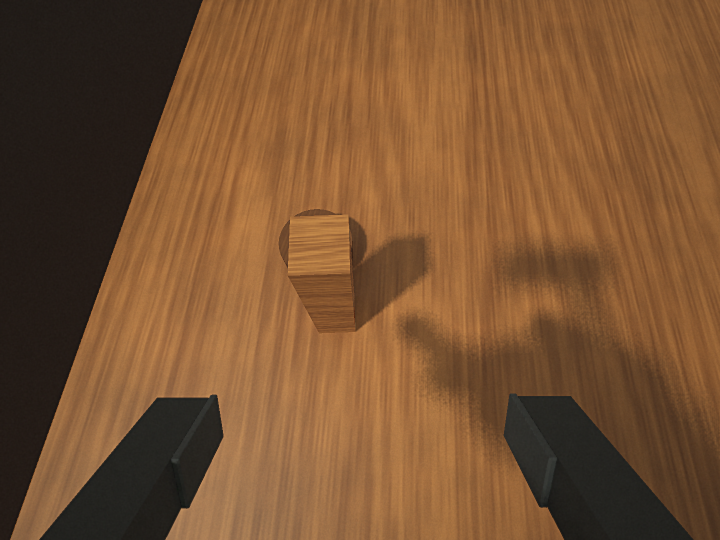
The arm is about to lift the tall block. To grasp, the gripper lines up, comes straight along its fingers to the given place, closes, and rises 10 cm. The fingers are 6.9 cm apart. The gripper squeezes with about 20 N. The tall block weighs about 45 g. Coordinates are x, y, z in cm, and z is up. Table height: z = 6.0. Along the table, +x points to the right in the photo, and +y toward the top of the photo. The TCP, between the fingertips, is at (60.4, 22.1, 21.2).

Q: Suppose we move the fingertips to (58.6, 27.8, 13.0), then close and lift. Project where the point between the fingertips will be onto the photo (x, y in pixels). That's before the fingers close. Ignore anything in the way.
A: (328, 294)

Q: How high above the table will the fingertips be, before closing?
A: 7.0 cm

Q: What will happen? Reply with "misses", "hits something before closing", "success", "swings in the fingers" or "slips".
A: success
